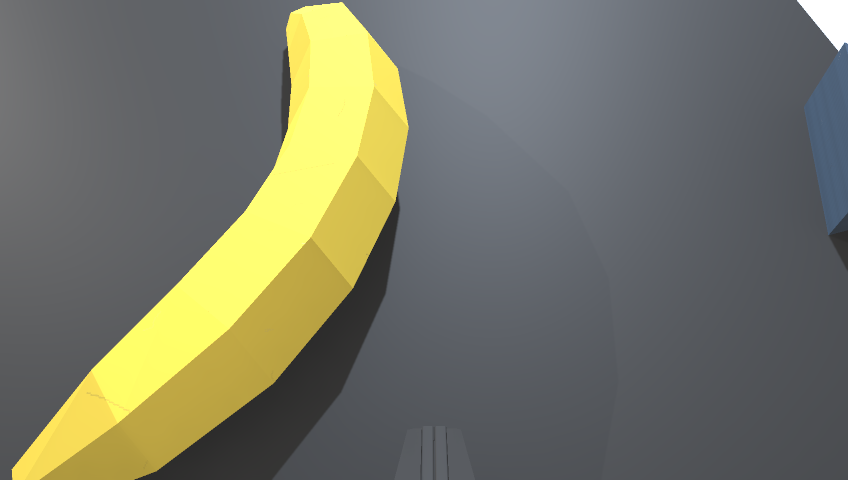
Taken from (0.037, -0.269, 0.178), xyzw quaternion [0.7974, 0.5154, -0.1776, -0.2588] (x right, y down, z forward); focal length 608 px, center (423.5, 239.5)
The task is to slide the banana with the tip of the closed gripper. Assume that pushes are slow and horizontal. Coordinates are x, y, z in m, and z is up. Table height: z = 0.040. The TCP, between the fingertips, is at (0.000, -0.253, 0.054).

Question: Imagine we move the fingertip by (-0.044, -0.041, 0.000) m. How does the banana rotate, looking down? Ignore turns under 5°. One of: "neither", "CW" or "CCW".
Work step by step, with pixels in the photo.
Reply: The push goes from (434, 442) to (188, 341).
In the photo, it goes mostly left.
The center of mass is at (297, 188).
The push's line passes below the center of mass.
Pushing left, below the center of mass, turns it clockwise.
Answer: CW

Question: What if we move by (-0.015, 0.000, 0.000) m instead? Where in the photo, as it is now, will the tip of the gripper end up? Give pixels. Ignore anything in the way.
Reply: (405, 379)

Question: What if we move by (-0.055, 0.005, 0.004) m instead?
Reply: (362, 226)

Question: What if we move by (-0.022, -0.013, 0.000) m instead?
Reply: (337, 373)

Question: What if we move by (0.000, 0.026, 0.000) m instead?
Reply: (546, 391)
